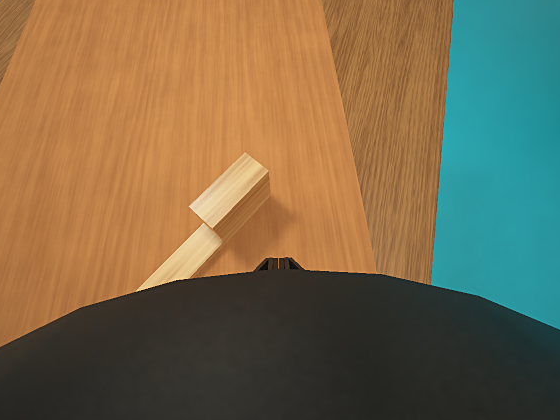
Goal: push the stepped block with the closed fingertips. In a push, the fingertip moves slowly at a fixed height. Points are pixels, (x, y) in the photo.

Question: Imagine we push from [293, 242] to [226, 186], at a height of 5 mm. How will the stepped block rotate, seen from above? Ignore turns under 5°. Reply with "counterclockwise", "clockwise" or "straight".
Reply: counterclockwise
